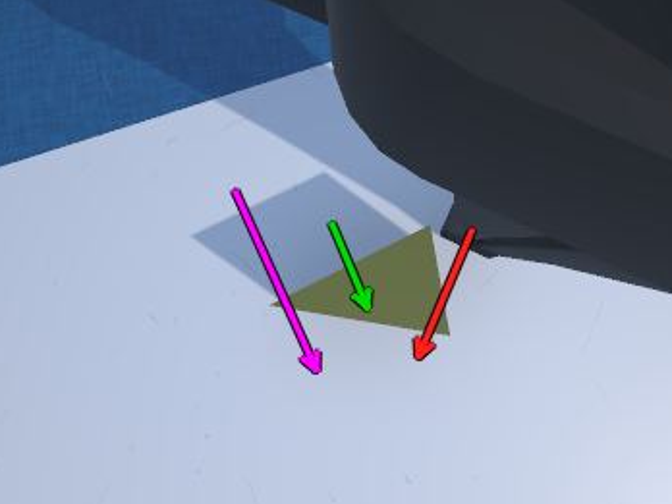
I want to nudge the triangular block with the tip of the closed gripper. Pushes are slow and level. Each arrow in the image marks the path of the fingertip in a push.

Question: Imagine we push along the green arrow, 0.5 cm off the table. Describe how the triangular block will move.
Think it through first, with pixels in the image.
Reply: The push goes from (332, 223) to (367, 307).
In the image, it goes mostly down.
The center of mass is at (380, 289).
The push's line passes left of the center of mass.
Pushing down, left of the center of mass, turns it counterclockwise.
Answer: It slides, and turns counterclockwise by about 40° (seen from above).
